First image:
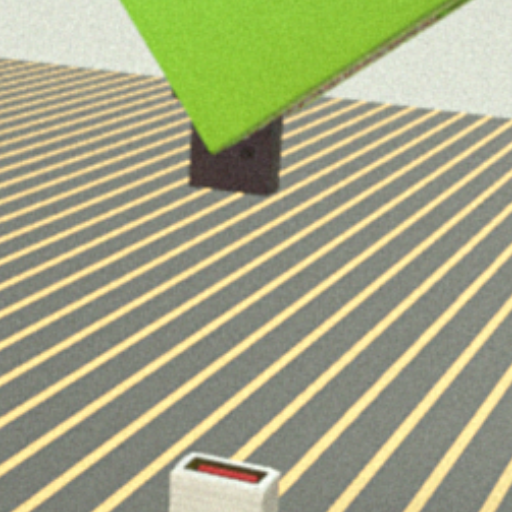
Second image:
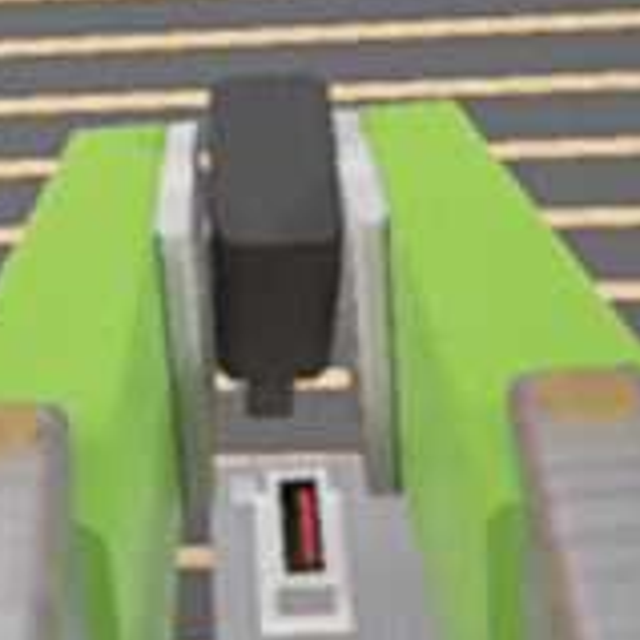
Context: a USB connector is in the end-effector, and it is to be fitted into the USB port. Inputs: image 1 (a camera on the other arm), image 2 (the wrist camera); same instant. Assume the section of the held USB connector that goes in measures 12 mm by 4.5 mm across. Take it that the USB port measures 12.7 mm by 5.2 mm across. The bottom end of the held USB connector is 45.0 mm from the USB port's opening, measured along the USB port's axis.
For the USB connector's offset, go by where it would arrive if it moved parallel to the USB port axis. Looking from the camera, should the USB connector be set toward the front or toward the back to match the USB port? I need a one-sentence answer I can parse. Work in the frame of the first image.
It should be set toward the back.

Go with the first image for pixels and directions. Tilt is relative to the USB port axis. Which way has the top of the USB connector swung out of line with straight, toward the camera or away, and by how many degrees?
Away from the camera, 3°

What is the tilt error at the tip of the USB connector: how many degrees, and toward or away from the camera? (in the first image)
3° toward the camera
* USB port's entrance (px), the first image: (225, 470)
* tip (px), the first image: (233, 189)
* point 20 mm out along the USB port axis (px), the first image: (231, 349)
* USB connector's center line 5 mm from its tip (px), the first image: (235, 153)
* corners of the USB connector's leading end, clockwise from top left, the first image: (187, 186), (199, 181), (279, 192), (268, 197)
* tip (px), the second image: (265, 364)
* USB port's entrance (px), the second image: (300, 525)
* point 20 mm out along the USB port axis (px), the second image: (299, 461)
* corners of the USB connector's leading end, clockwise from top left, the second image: (240, 313), (284, 311), (293, 418), (246, 420)
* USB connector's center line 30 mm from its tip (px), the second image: (273, 191)
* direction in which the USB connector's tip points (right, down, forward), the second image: [0.06, 0.58, 0.81]
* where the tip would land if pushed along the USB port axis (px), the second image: (276, 528)
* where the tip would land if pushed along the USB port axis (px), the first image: (219, 478)

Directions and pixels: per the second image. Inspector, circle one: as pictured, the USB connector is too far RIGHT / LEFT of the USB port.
Left
